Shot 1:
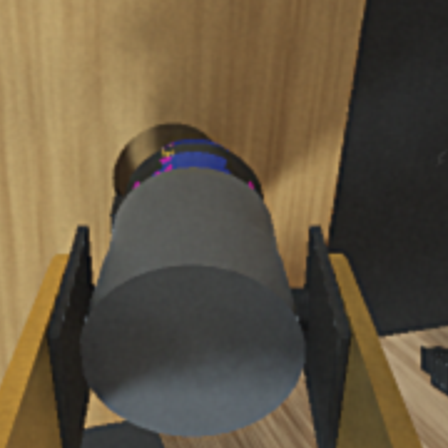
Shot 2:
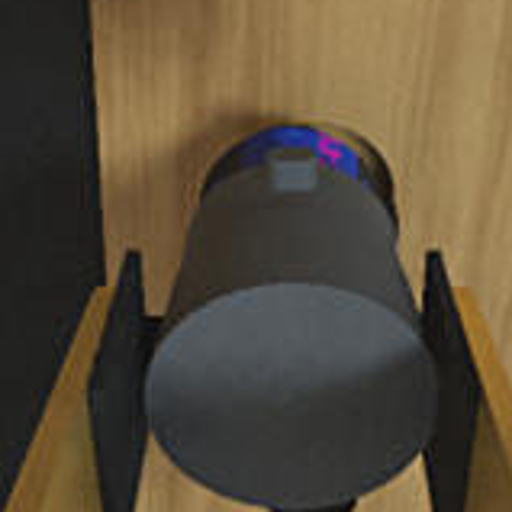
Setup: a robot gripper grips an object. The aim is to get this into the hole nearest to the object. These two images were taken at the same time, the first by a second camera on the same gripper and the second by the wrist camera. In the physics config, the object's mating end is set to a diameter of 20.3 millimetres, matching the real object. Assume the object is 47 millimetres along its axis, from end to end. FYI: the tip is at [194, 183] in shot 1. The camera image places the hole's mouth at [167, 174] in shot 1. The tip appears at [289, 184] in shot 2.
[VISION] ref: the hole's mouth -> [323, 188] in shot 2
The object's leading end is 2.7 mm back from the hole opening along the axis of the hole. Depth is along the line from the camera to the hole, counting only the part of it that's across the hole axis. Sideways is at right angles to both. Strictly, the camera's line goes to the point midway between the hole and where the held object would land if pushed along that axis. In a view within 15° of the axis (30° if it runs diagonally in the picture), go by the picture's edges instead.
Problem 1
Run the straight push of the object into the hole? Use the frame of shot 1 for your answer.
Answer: No. Swing the object's tail end 14 degrees right and 7 degrees to the far side, pivoting on its tip. Move the object 3.7 mm left and 3.1 mm to the near side. Then push it straight in.
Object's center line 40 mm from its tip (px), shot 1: [192, 320]
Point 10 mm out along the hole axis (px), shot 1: [180, 199]
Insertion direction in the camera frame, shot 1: [-0.27, -0.46, 0.84]
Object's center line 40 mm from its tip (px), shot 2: [291, 358]
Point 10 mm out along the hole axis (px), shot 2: [307, 220]
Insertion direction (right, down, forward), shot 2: [0.27, -0.45, 0.85]
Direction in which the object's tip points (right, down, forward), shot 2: [0.00, -0.47, 0.88]
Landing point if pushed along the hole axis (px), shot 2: [294, 175]
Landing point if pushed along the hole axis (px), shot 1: [190, 177]
